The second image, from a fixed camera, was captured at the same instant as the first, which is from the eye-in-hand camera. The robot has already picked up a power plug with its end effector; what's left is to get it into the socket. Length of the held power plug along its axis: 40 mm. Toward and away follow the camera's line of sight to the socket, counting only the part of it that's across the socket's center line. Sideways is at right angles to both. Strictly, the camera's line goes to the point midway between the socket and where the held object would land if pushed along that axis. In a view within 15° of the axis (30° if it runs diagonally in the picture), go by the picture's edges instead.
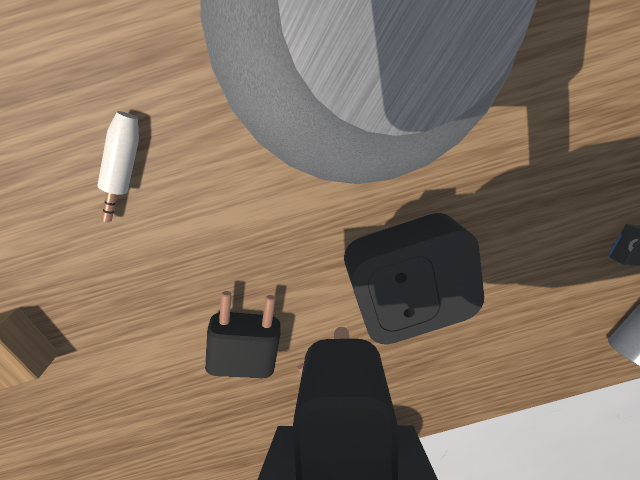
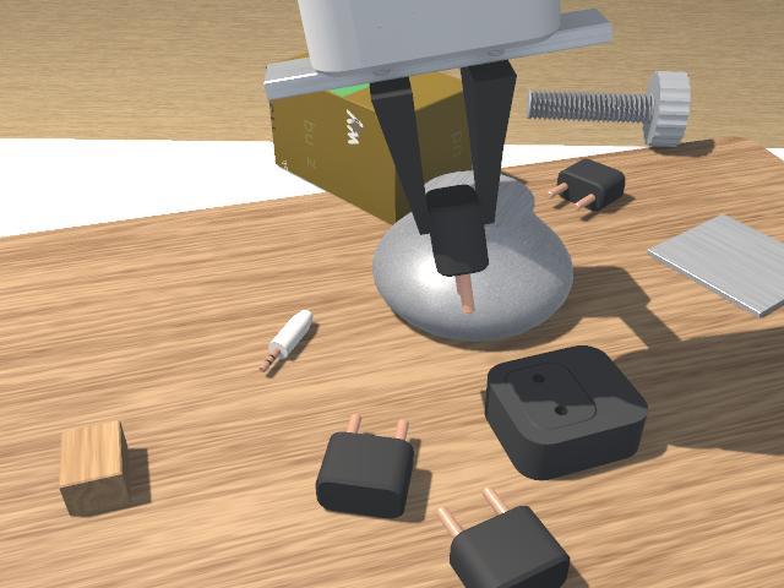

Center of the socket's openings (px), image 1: (405, 295)
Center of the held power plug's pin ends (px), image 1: (342, 363)
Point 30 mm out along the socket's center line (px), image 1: (434, 346)
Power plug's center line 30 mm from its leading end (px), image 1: (345, 440)
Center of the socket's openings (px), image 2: (549, 394)
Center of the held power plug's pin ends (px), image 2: (466, 302)
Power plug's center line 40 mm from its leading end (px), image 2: (451, 197)
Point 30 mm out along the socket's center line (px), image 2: (558, 334)
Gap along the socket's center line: 40 mm
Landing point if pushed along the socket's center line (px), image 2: (461, 383)
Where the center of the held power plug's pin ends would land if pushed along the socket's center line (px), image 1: (325, 287)
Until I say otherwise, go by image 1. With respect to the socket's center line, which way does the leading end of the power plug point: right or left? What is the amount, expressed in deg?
Right, 2.1 deg
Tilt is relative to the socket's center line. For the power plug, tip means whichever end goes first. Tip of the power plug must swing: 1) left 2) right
1
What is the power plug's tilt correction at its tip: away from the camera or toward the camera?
The tip needs 18.3° toward the camera.
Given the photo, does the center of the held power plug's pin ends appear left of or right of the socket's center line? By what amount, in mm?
Left, 29 mm
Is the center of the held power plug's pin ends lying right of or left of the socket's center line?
Left
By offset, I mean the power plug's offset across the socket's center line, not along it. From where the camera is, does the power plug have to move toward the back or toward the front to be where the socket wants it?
back
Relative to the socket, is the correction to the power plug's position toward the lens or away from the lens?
Away from the lens
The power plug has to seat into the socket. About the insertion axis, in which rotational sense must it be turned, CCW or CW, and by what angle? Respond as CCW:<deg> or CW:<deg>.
CCW:15.6
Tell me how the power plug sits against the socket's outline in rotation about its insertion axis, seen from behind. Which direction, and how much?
Clockwise, 15.6 degrees
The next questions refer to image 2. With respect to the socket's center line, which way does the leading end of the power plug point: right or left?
Right
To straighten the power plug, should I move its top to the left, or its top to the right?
Top to the right
